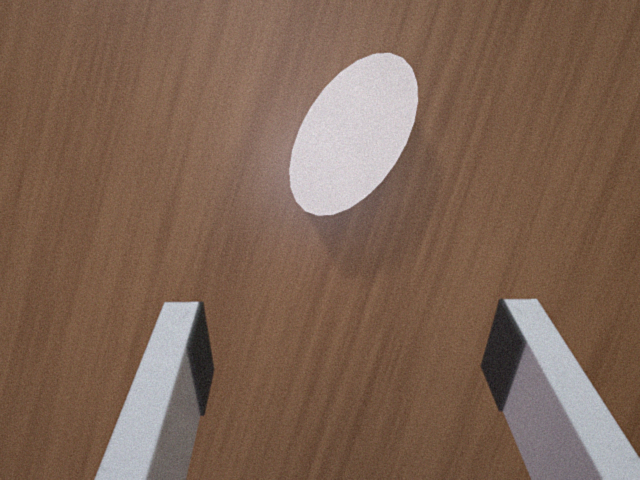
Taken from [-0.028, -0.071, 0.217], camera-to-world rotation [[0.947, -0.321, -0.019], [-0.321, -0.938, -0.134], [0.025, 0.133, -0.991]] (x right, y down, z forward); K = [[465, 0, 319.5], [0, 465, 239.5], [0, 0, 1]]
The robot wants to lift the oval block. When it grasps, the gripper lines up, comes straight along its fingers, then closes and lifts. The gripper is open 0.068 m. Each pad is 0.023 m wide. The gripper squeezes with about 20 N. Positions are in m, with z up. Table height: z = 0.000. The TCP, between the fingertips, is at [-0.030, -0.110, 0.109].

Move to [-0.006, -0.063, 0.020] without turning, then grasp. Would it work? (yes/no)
yes

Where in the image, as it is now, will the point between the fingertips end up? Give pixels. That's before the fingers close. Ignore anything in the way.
[349, 141]

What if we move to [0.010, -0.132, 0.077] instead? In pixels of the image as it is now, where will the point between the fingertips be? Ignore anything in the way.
[483, 322]
